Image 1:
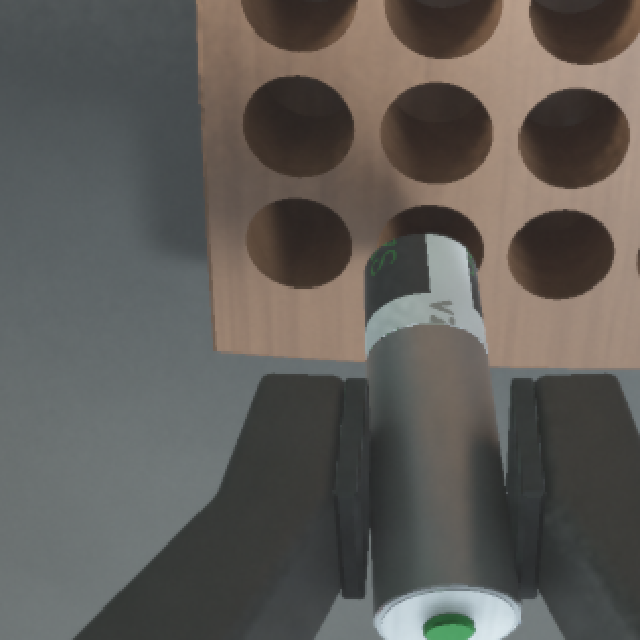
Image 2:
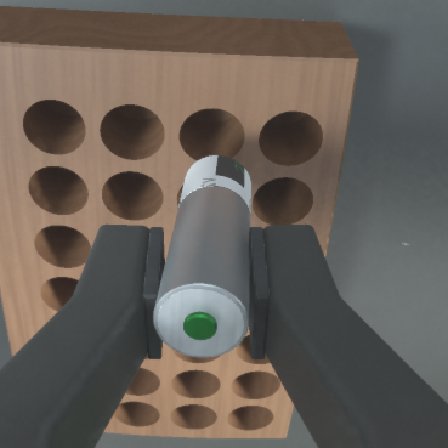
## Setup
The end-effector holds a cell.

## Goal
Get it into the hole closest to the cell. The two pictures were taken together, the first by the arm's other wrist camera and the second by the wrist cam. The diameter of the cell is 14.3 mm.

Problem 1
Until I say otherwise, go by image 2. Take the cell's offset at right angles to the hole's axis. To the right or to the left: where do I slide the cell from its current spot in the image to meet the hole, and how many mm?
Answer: To the left, 1.1 mm

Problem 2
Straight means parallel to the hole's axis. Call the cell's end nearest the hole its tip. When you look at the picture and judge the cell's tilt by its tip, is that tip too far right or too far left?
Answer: The tip is too far right.

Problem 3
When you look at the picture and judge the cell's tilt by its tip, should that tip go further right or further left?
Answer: The tip should go further left.

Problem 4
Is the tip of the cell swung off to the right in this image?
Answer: Yes.

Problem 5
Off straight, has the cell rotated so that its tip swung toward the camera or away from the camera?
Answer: Away from the camera

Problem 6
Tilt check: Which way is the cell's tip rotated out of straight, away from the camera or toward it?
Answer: The tip is rotated 10.3° away from the camera.

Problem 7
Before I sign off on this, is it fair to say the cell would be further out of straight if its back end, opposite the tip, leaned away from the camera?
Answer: No

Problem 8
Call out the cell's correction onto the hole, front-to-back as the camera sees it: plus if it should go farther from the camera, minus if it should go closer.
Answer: -4.7 mm

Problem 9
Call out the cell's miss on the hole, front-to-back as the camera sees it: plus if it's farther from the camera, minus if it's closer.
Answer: +4.7 mm
